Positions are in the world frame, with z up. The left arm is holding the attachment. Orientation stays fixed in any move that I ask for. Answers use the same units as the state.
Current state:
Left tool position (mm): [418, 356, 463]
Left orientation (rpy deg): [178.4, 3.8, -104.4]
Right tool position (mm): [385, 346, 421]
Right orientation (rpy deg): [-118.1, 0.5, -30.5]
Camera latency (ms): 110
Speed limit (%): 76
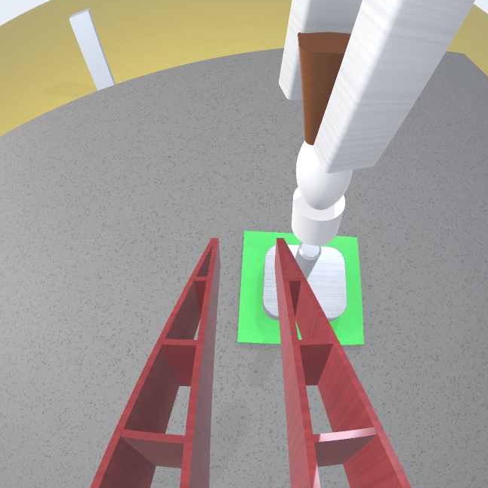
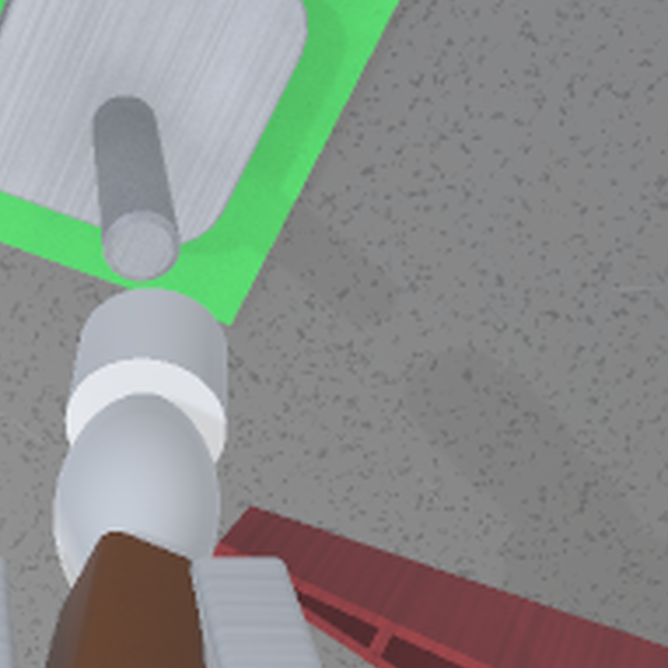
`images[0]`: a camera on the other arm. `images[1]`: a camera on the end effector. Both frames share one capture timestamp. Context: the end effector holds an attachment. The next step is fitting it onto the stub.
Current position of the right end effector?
[385, 346, 421]

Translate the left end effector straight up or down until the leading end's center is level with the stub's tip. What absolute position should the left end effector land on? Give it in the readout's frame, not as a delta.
[418, 356, 437]
